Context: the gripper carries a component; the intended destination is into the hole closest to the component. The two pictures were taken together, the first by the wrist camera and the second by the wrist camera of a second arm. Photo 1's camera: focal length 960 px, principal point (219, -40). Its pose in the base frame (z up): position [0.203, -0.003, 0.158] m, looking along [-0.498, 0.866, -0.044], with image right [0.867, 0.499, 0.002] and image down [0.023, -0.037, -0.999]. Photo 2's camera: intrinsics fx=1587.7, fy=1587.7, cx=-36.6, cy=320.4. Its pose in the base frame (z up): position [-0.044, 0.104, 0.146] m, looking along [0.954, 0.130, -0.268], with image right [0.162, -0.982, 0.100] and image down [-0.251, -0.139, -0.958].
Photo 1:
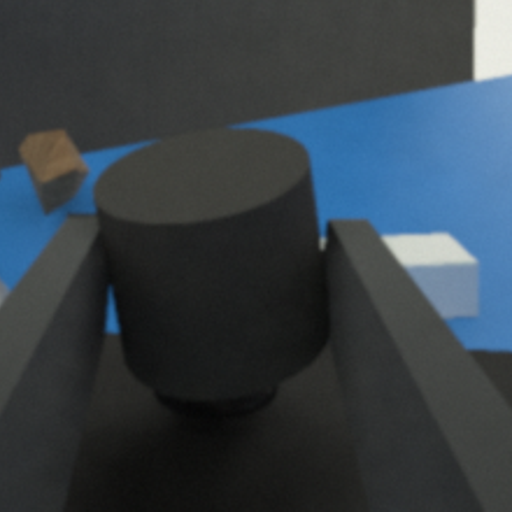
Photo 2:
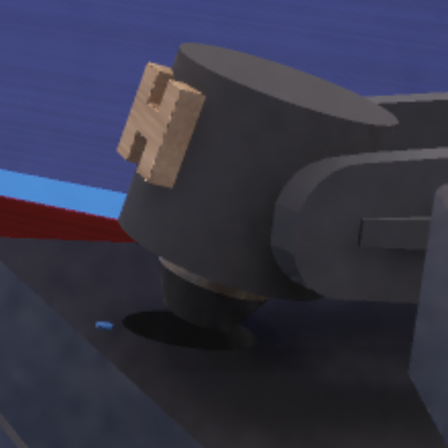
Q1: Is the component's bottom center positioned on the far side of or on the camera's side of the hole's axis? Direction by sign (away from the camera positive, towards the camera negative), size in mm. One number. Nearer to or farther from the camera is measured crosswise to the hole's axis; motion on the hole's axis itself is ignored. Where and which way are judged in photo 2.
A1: +3.7
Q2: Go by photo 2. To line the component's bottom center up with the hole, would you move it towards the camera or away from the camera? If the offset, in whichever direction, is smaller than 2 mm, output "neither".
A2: Towards
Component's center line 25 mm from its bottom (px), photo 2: (273, 122)
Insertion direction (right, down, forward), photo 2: [-0.10, 0.96, 0.27]
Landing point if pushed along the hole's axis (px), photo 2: (198, 323)
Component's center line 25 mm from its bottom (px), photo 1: (207, 207)
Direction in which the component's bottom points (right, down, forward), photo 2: [-0.29, 0.89, 0.34]
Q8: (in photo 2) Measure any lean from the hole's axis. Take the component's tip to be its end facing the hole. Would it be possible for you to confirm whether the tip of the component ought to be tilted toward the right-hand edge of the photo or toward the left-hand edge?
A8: It ought to be tilted toward the right-hand edge.
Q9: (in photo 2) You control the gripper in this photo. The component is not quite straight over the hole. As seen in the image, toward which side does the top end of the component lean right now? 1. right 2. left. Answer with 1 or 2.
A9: 1
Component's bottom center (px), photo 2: (199, 314)
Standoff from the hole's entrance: 1.1 mm
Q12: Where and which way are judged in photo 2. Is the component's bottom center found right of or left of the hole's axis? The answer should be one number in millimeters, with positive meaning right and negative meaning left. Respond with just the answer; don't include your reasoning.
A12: +0.9
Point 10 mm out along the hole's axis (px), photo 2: (201, 248)
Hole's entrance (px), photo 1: (215, 387)
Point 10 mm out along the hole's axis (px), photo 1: (215, 311)
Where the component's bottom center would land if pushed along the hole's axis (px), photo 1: (237, 397)
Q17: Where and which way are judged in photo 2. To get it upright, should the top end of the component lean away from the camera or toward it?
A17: away
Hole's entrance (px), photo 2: (189, 329)
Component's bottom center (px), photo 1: (237, 389)
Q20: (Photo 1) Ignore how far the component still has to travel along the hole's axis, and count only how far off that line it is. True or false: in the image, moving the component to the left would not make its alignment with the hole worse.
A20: True
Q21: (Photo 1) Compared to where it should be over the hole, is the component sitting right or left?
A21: right
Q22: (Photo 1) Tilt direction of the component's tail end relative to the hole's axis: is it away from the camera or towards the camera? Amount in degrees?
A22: Towards, 9°
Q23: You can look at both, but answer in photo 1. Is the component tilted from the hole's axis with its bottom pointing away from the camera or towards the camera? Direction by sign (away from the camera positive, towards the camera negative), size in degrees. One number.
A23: +9
